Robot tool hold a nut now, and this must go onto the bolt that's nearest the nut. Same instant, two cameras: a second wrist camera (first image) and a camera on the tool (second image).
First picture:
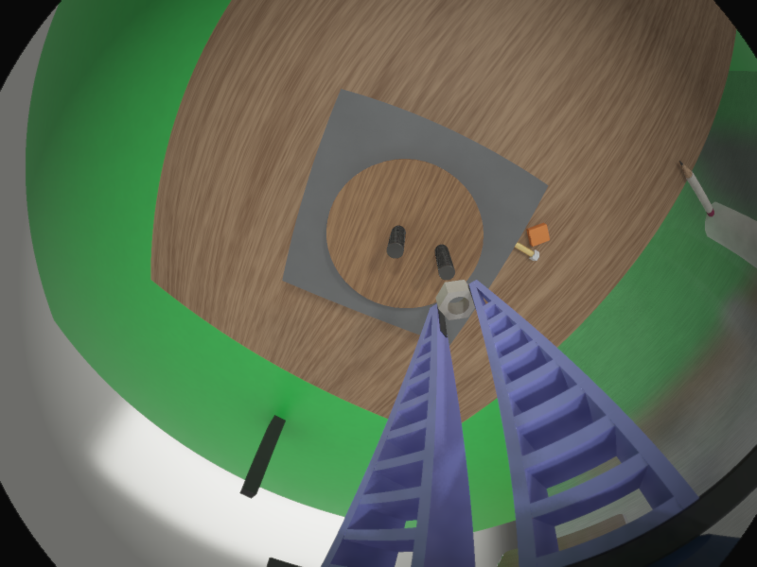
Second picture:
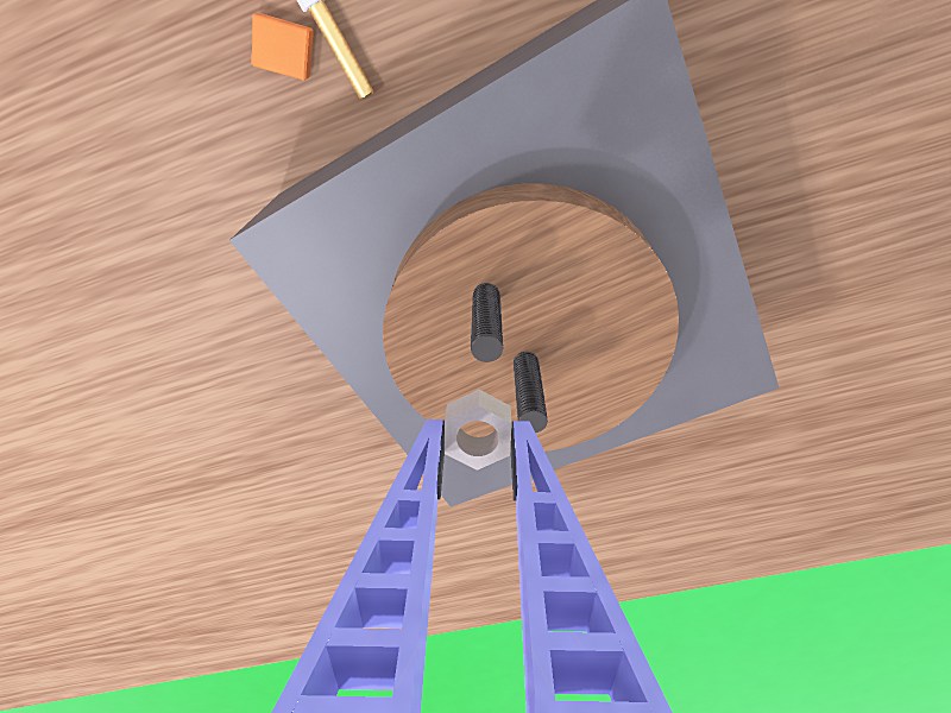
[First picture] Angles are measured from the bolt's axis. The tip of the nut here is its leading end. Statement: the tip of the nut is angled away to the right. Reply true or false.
false
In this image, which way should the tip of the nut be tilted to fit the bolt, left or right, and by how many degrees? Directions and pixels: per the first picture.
Right, 4 degrees
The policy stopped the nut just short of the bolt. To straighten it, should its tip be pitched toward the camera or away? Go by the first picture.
Its tip should be pitched away from the camera.
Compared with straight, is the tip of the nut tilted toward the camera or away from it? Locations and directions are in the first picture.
The tip is tilted 8° toward the camera.
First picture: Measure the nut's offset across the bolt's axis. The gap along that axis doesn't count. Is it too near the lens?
Yes
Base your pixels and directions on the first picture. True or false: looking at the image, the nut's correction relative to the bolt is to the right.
False
